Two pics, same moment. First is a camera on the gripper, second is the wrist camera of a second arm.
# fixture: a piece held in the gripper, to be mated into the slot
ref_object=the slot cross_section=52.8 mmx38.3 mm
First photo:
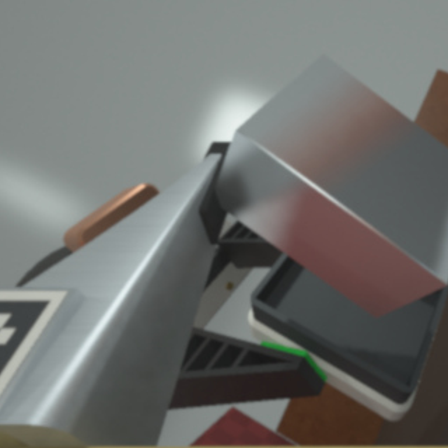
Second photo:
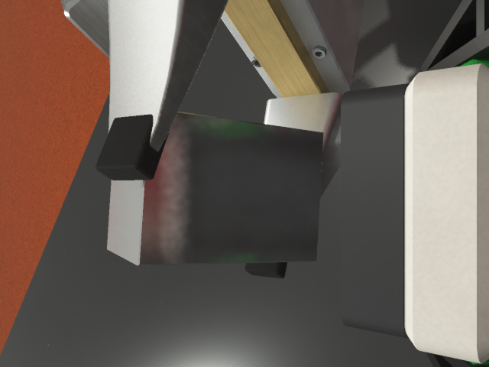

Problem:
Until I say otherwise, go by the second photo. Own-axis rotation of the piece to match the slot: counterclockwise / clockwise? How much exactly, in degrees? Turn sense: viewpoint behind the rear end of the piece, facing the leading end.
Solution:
Clockwise, 3°
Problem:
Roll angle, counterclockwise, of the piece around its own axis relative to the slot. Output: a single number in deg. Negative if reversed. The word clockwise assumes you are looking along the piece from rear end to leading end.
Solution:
3
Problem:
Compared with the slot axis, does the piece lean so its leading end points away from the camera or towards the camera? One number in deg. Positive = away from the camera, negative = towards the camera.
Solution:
-23
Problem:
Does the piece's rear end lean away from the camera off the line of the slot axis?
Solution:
Yes
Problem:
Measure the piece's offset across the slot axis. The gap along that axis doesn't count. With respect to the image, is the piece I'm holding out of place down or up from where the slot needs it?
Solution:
up
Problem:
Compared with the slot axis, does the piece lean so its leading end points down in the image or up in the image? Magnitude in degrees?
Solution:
Down, 1°
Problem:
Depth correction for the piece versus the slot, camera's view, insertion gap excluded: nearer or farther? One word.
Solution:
farther
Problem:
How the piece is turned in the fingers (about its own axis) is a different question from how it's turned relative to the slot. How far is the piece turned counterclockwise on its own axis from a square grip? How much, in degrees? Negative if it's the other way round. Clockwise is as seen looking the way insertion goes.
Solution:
-27
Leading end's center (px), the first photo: (326, 210)
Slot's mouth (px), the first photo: (355, 288)
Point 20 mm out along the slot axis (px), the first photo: (363, 254)
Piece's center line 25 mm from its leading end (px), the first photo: (369, 162)
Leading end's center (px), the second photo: (241, 192)
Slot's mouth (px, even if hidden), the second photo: (398, 203)
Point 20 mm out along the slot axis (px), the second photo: (318, 201)
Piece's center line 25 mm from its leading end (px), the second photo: (199, 189)
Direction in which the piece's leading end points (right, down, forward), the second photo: [0.49, 0.01, -0.87]
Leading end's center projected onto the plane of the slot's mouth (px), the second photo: (376, 193)
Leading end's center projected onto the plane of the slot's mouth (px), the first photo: (319, 277)
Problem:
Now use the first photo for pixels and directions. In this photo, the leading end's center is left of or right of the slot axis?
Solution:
Left
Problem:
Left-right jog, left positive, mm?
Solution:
-12 mm
